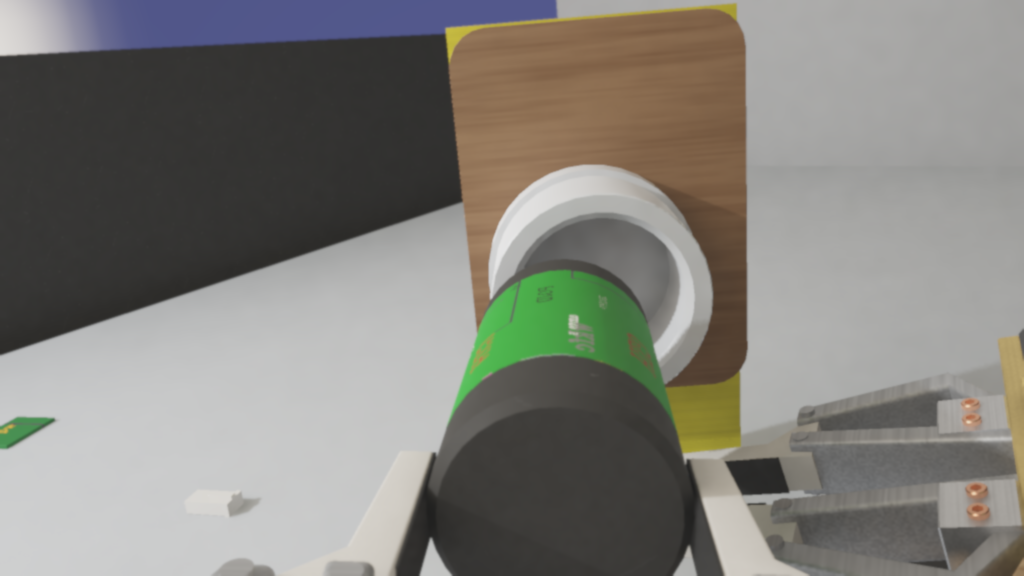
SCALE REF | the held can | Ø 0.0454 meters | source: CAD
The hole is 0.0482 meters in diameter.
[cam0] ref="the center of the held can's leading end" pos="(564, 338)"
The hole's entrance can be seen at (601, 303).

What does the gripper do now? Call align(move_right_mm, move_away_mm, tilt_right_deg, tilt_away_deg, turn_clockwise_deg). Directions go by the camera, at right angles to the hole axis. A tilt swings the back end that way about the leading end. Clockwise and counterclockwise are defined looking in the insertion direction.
align(12.0, -4.0, 3, 0, 0)
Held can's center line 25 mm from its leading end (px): (563, 373)
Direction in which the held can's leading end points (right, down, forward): [0.06, -0.28, 0.96]
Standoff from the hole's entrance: 11.1 mm
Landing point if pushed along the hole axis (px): (562, 324)
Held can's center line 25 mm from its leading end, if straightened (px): (568, 373)
